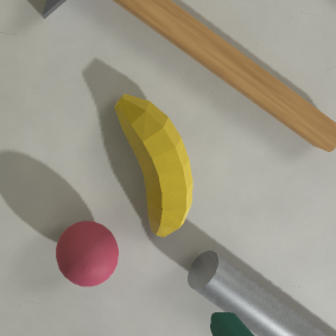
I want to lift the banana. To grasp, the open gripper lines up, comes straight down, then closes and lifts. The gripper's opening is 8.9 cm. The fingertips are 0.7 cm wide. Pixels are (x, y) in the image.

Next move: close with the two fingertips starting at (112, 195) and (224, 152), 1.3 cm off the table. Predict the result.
It's held firmly, and lifts cleanly.
